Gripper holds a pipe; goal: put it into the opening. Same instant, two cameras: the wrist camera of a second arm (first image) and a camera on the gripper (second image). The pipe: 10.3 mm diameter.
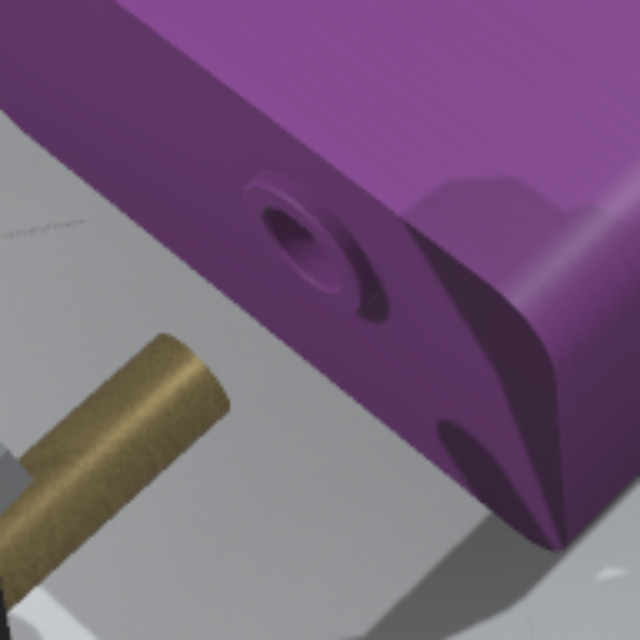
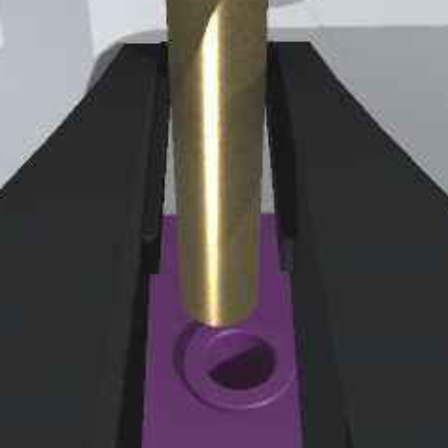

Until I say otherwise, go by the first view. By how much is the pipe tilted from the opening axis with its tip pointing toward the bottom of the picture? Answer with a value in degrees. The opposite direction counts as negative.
0
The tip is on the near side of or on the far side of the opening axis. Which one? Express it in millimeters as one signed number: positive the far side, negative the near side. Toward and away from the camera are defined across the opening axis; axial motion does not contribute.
-3
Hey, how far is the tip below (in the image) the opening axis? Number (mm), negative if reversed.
2
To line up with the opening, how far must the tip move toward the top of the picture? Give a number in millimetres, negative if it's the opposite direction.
2
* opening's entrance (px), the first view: (301,250)
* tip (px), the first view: (193,372)
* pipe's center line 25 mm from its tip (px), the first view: (4,542)
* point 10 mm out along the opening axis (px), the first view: (230,314)
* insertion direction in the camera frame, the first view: [0.71, -0.64, 0.31]
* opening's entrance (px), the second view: (239,358)
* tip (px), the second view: (219,295)
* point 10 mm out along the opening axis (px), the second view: (240,320)
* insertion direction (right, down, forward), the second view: [0.00, 0.81, 0.59]
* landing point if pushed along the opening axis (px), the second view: (220,366)
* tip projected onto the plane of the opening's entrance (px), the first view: (320,259)
